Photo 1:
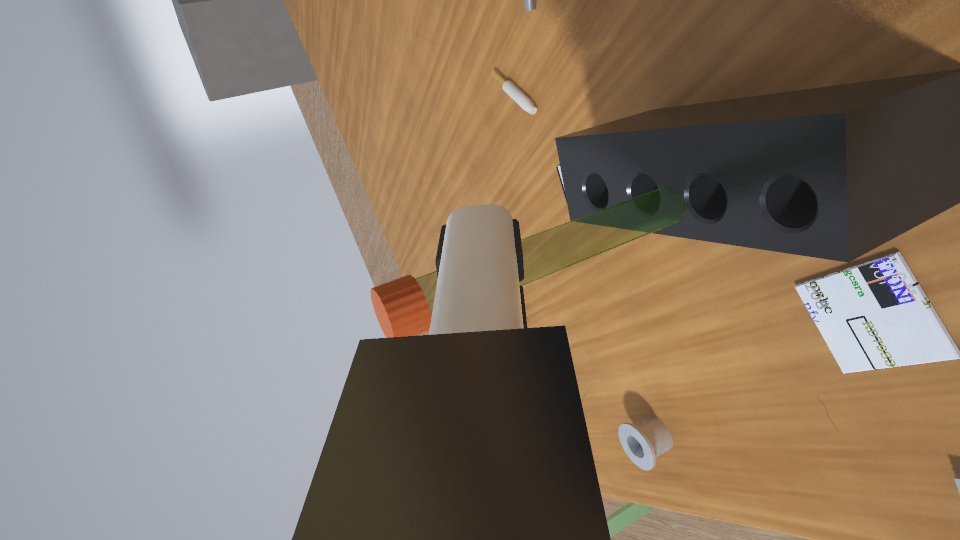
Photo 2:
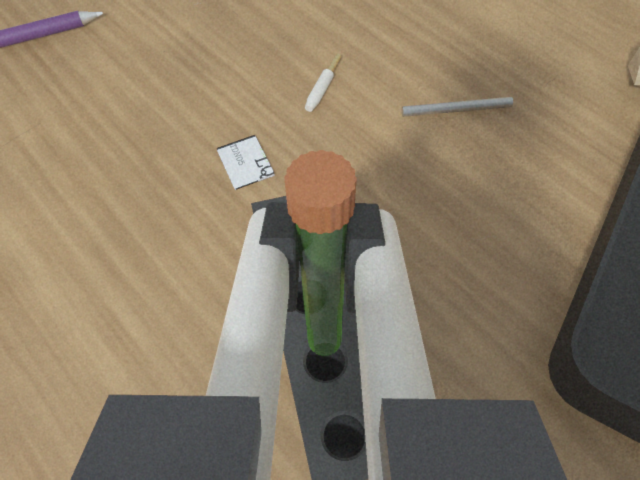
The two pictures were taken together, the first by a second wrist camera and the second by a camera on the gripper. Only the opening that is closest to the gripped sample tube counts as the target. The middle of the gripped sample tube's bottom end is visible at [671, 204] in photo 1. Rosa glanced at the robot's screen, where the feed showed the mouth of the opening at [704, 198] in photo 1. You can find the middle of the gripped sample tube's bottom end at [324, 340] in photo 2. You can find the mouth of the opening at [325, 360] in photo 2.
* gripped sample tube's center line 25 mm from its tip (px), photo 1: [610, 228]
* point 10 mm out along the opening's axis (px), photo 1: [681, 207]
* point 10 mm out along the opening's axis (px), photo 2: [325, 351]
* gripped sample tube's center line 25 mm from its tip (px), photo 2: [323, 313]
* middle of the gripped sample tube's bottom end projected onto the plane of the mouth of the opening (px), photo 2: [324, 349]
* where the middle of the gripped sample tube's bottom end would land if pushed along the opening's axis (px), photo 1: [694, 195]

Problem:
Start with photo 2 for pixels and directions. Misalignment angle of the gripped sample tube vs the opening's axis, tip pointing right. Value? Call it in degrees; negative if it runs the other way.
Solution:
0

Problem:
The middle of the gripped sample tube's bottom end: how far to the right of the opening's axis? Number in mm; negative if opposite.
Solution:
0

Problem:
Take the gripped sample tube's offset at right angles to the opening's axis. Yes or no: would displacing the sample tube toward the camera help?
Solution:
Yes

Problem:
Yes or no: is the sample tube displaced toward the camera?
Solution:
No

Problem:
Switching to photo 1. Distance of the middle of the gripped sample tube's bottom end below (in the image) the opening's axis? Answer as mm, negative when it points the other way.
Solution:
-2

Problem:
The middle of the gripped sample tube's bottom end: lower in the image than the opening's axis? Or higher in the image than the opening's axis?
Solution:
higher
